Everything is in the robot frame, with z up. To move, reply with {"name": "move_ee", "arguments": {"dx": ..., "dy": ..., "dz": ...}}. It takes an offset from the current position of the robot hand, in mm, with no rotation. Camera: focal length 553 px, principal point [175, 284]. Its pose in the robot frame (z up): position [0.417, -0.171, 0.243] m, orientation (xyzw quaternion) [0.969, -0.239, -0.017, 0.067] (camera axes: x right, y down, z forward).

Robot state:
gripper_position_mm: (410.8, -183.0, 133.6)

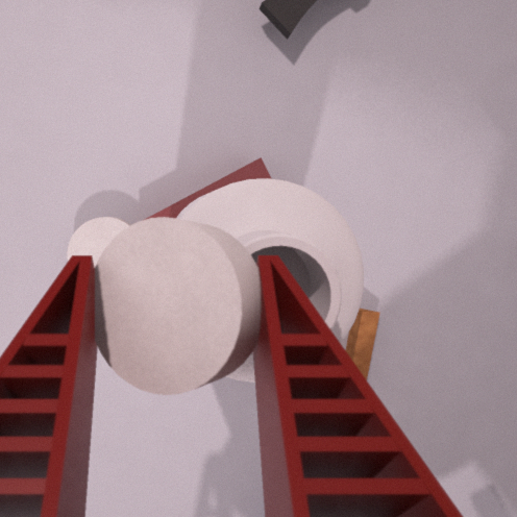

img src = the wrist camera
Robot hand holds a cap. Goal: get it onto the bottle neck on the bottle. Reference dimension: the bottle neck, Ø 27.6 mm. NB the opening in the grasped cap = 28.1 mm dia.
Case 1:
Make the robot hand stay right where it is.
{"name": "move_ee", "arguments": {"dx": 0.0, "dy": 0.0, "dz": 0.0}}

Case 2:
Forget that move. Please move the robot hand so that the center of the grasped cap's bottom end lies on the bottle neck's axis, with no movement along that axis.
{"name": "move_ee", "arguments": {"dx": 16.9, "dy": -9.2, "dz": 0.0}}
